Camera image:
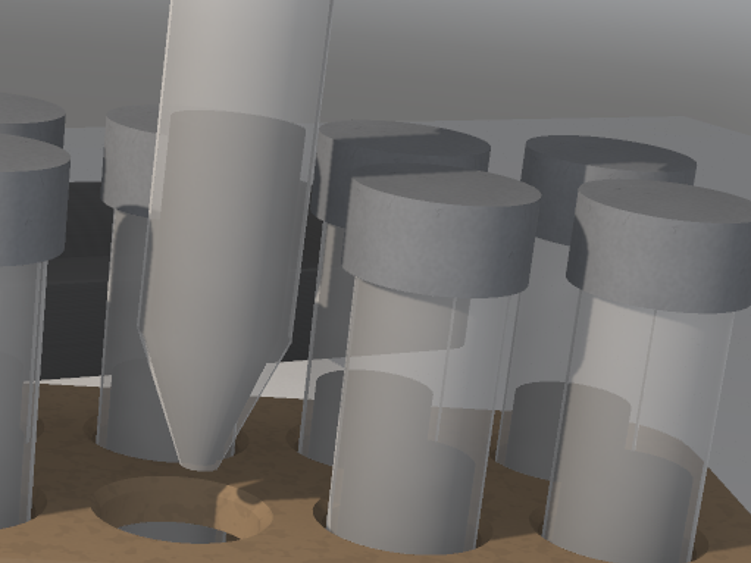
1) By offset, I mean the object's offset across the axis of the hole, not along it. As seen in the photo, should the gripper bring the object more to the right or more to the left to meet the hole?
It should bring it more to the left.
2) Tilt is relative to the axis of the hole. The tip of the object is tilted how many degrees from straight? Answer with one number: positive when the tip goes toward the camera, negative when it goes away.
+2°
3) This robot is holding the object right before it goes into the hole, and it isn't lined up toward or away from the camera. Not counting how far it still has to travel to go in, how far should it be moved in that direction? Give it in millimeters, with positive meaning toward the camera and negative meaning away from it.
+2.8 mm
